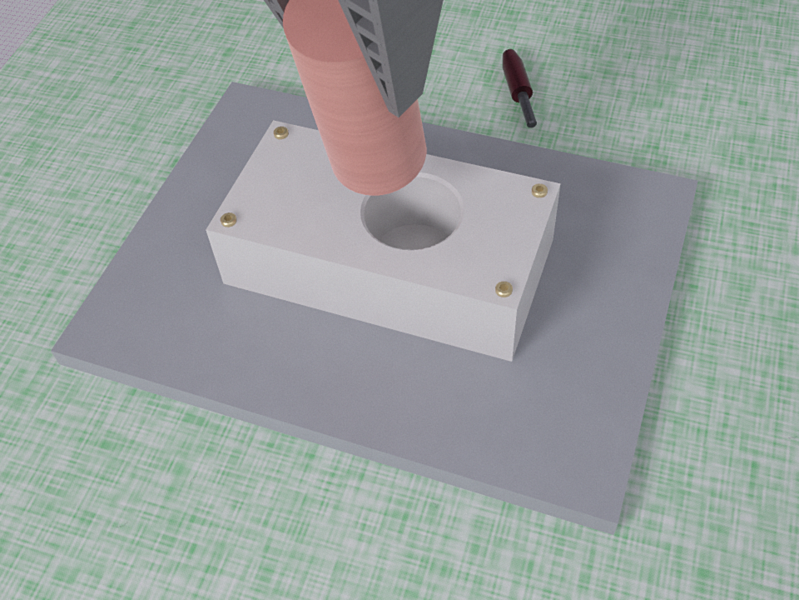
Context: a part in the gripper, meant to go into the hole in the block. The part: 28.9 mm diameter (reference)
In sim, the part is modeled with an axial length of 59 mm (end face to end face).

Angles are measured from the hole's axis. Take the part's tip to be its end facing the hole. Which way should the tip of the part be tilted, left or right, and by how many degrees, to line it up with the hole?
Left, 5 degrees
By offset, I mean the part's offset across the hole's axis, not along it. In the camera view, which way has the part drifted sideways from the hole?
To the left
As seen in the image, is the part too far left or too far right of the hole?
Too far left
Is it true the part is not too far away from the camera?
No
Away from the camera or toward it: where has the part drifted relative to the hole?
Away from it
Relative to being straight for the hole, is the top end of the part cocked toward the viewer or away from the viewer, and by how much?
Toward the viewer, 11°
